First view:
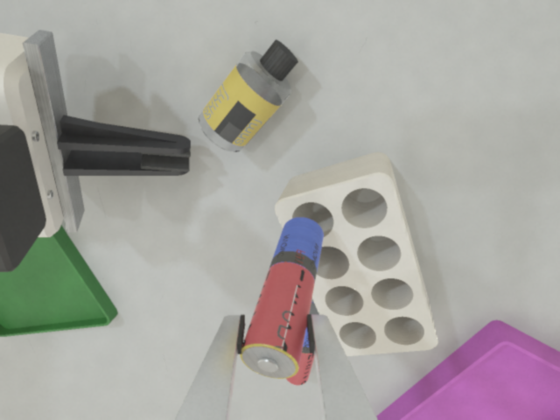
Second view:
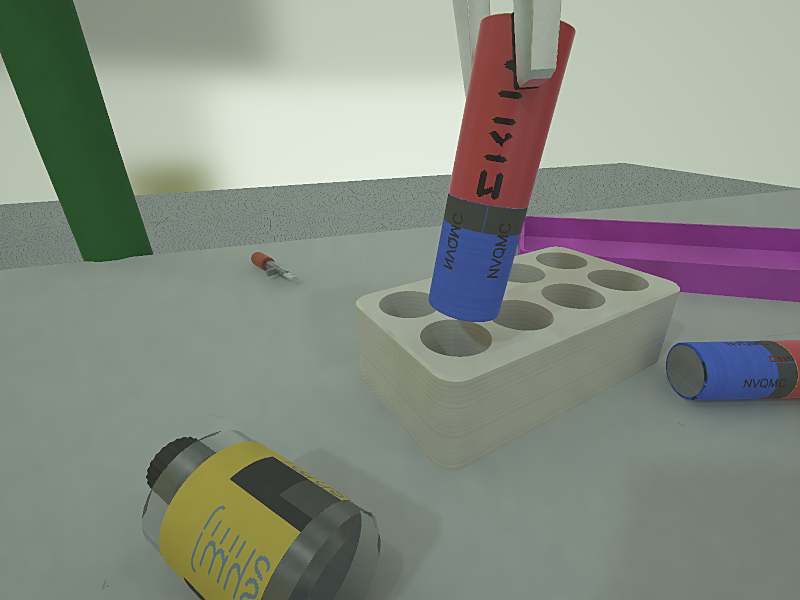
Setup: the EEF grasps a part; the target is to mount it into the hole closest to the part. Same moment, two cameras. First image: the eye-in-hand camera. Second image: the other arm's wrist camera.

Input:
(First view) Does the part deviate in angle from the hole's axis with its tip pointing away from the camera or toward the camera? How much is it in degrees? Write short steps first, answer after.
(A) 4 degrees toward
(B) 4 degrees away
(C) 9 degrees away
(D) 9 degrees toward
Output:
If it were straight, the part would be seen about 32° from end-on
It's seen about 41° from end-on
Its rear end leans 41 - 32 = 9° away from the camera, so its tip points toward the camera
Final answer: D
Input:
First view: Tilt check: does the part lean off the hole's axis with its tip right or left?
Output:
left
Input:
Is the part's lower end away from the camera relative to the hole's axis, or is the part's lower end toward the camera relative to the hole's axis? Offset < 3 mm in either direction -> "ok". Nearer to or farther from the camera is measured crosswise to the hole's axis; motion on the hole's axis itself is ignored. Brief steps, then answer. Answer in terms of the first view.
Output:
The first view: tip at (303, 233), hole at (312, 221)
The second view: tip at (463, 306), hole at (455, 336)
Let g be the gap along the axis, d the offset away from the first view's camera, and s the offset to the right in the first view
s ≈ -2.7 mm
In the first view it looks 7.3 mm out along the axis: 0.5 g + 0.87 d + 0.01 s = 7.3
In the second view it looks 9.0 mm out along the axis: 0.86 g + 0.03 d + 0.51 s = 9.0
Solving: g = 12.0 mm, d = 1.5 mm
Final answer: ok
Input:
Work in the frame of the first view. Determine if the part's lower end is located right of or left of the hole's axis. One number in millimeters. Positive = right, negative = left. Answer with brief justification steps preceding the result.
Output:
Tip at (303, 233), hole at (312, 221)
Gap along the axis ≈ 12.1 mm
Pushed straight in, it lands at (307, 221)
Its miss has a component of 5.0 px left
Scale that way ≈ 1.87 px/mm
Offset = 5.0 / 1.87 = 2.7 mm
Final answer: -2.7
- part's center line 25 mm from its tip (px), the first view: (293, 268)
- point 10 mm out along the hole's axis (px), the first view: (309, 230)
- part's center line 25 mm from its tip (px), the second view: (482, 223)
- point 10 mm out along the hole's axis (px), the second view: (457, 308)
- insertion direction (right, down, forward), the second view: [0.02, 0.90, 0.44]
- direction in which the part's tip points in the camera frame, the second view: [-0.14, 0.90, 0.40]
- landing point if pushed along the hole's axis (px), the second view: (461, 341)
